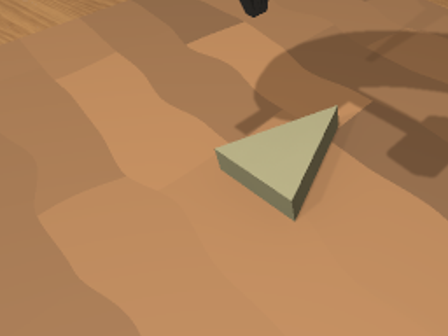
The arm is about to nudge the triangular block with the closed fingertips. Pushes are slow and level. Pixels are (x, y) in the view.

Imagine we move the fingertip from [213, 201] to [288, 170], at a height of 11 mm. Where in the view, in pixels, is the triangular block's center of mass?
[284, 158]

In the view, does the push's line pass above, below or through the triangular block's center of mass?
Below it

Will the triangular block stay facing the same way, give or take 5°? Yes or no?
No
